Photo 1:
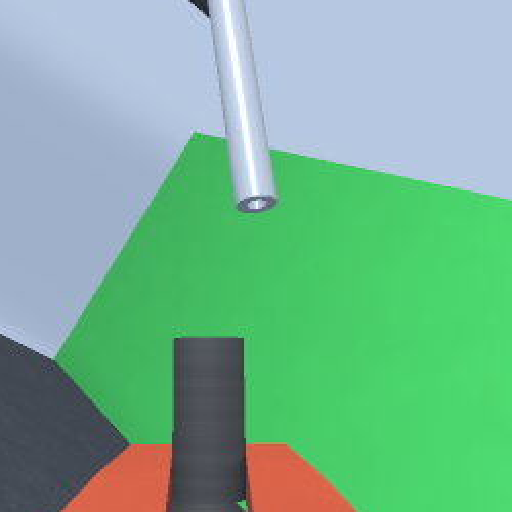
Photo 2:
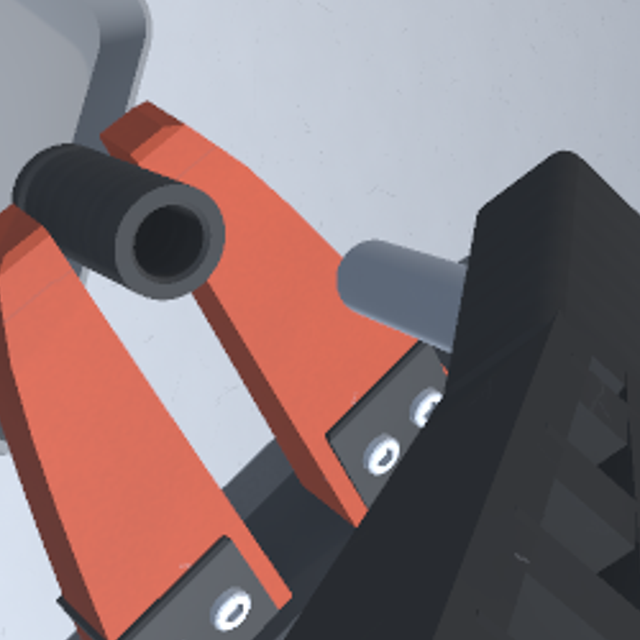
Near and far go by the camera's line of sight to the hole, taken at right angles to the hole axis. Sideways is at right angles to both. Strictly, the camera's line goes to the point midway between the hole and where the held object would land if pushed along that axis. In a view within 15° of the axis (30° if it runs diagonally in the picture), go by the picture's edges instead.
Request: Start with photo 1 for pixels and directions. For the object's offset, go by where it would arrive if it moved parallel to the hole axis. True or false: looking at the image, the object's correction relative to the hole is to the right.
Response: False
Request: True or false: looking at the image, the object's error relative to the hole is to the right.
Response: True
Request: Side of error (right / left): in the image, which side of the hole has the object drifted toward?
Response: Right
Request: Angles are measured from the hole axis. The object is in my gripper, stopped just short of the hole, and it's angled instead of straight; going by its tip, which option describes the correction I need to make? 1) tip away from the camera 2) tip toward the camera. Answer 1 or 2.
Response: 1
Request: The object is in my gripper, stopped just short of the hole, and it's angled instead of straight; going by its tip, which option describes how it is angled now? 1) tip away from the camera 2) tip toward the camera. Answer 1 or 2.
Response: 2
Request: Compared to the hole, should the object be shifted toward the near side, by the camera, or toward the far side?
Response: Toward the far side, 5.8 mm.
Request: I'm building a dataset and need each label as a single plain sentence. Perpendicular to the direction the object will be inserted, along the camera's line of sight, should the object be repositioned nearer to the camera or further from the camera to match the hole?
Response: It should be repositioned further from the camera.
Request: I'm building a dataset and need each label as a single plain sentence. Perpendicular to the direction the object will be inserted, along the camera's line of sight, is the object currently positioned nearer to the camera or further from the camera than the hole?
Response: It is positioned nearer to the camera.
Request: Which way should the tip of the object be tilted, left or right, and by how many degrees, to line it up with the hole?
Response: Left, 6 degrees
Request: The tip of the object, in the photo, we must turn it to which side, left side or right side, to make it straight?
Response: left
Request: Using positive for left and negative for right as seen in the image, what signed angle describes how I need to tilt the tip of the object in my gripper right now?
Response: 6°
